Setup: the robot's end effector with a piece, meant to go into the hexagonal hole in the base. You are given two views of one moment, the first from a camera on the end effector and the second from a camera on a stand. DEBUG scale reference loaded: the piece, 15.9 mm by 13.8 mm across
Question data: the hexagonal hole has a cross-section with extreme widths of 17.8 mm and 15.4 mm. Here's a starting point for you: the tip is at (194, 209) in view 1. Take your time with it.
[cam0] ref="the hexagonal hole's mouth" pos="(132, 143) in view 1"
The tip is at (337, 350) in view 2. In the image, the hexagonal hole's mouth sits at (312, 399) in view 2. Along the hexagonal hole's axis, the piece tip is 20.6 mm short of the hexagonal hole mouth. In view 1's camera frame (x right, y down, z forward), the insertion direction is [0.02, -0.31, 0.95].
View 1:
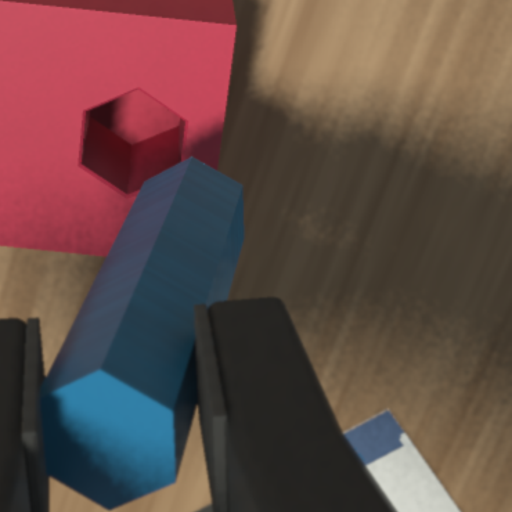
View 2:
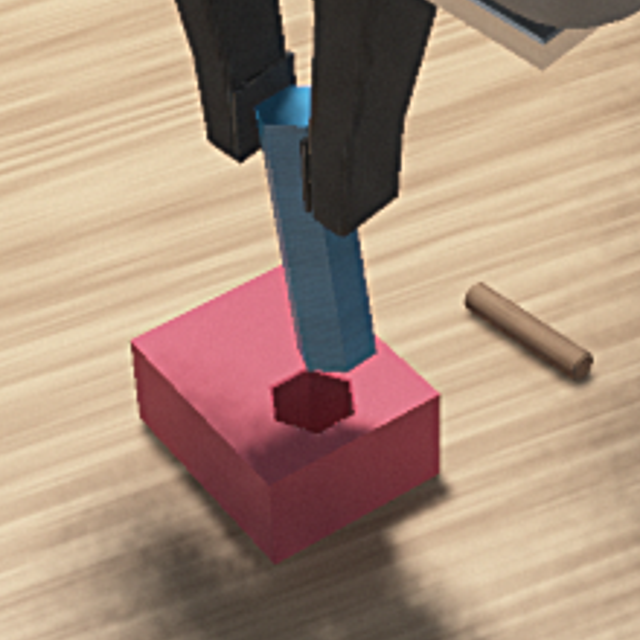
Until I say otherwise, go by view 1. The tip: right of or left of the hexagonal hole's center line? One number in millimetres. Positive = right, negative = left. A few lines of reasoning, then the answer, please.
Tip at (194, 209), hexagonal hole at (132, 143)
Gap along the axis ≈ 20.6 mm
Pushed straight in, it lands at (192, 150)
Its miss has a component of 59.6 px right
Scale that way ≈ 6.47 px/mm
Offset = 59.6 / 6.47 = 9.2 mm
Answer: 9.2

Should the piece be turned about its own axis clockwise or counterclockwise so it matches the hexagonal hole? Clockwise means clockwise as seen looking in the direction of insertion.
clockwise

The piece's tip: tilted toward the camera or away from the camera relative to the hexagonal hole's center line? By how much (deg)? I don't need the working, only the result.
away, 1°

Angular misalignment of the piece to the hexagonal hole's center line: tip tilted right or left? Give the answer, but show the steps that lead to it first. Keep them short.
Tip at (194, 209)
50 mm back along its center line: (113, 419)
If it were straight, that would be at (201, 435)
The difference has a component of 88.5 px left
At about 10.03 px/mm, that's 88.5 / 10.03 = 8.8 mm
Its back end leans asin(8.8 / 50) = 10° that way, so its tip points right
Answer: right

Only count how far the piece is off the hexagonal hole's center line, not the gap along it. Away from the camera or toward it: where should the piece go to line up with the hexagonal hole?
Toward it

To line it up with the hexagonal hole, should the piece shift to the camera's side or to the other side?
the camera's side
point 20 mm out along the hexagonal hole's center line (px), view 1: (127, 201)
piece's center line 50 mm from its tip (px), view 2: (299, 123)
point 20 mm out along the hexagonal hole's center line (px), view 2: (308, 325)
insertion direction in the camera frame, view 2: [0.10, 0.80, 0.60]
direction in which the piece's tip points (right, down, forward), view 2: [0.19, 0.87, 0.46]
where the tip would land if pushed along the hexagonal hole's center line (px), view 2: (340, 427)
